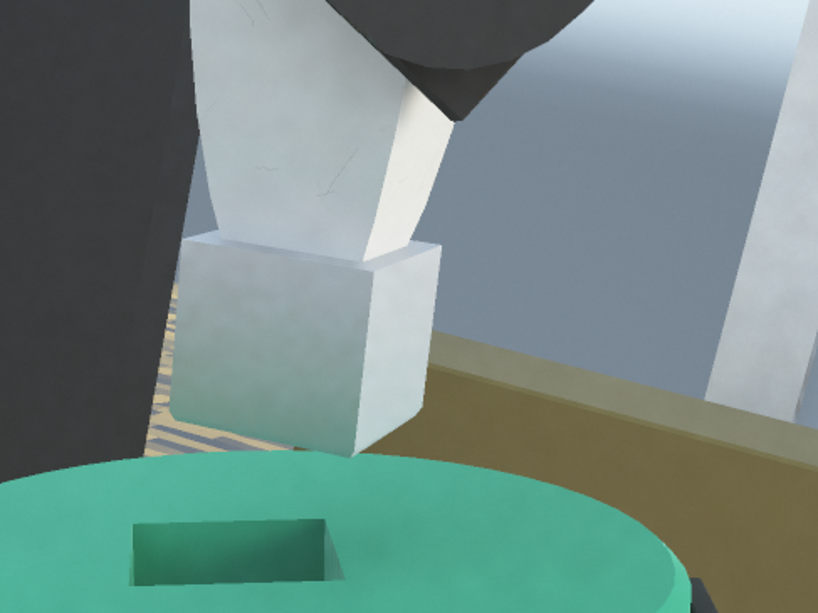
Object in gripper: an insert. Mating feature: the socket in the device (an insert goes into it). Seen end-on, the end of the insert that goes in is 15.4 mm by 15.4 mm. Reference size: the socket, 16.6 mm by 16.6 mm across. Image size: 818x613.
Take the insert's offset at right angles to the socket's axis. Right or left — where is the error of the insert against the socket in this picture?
Right

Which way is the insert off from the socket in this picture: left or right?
right

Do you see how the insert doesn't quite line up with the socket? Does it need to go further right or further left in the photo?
It needs to go further left.

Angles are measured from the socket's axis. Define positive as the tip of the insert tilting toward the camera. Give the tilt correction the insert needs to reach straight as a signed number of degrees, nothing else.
3

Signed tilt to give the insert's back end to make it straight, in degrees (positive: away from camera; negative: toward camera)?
+3°

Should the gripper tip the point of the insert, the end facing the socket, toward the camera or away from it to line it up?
Toward the camera

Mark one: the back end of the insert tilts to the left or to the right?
right

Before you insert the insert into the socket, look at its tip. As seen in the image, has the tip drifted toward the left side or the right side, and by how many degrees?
The left side, 6 degrees
